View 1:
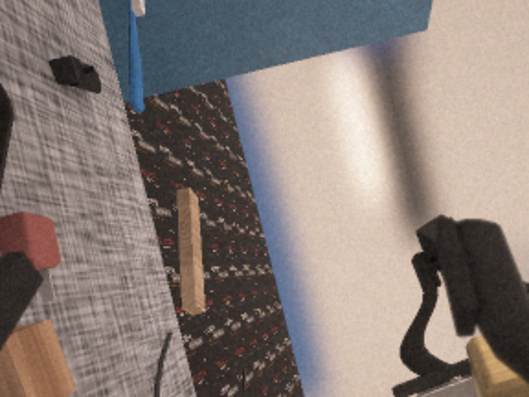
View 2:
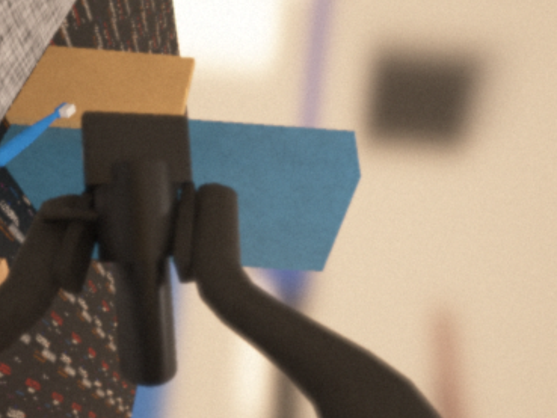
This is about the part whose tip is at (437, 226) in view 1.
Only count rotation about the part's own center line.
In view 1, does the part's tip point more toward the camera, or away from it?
Toward

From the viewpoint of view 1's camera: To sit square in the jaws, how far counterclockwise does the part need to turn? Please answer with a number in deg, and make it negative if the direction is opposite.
-22
